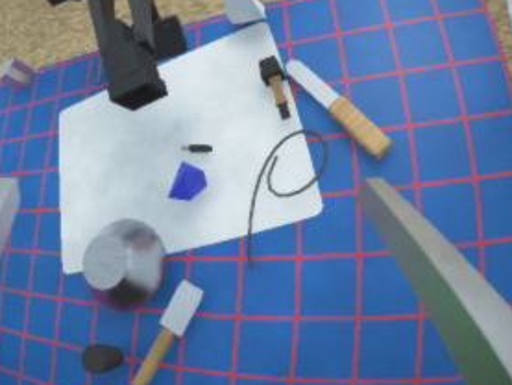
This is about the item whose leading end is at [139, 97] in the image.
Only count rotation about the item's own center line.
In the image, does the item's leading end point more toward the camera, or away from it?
Toward
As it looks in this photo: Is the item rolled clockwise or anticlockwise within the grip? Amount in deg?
Anticlockwise, 12.3°
